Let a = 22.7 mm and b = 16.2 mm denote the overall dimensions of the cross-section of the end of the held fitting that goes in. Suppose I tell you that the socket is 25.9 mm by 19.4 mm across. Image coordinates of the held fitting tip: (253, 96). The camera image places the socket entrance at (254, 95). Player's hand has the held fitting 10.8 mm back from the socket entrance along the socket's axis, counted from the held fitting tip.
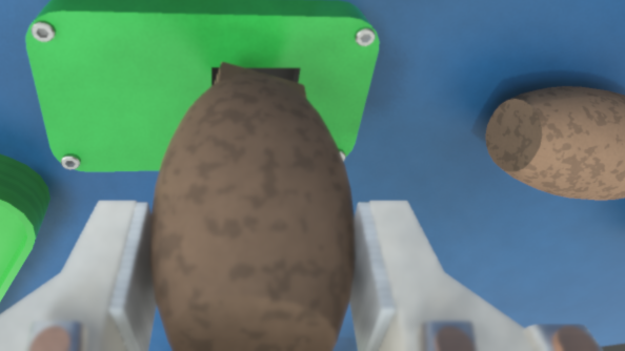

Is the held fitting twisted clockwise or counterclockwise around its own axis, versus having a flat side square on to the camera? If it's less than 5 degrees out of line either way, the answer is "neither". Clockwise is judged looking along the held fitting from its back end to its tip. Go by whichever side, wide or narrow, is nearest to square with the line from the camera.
Clockwise
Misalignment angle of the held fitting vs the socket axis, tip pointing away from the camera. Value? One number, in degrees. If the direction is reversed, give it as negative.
2.2
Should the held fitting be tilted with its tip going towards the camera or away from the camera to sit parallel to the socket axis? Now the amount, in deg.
2.2 degrees towards
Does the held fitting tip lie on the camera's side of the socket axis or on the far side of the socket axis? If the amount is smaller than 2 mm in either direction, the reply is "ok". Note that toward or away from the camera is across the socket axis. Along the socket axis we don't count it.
Camera's side
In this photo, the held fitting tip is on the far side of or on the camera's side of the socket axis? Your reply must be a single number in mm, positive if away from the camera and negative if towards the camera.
-7.6
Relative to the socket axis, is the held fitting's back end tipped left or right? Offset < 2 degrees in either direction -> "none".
Left
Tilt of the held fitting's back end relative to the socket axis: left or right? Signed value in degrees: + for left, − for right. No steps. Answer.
5.5
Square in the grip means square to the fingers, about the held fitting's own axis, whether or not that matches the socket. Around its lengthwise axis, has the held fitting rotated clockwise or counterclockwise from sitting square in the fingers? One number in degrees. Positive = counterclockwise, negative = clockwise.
-18.4
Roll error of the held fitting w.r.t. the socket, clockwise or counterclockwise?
Clockwise
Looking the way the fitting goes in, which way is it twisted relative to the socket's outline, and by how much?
Clockwise, 14.3°
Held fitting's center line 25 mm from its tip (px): (253, 160)
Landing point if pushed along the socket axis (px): (250, 74)
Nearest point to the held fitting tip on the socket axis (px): (258, 117)
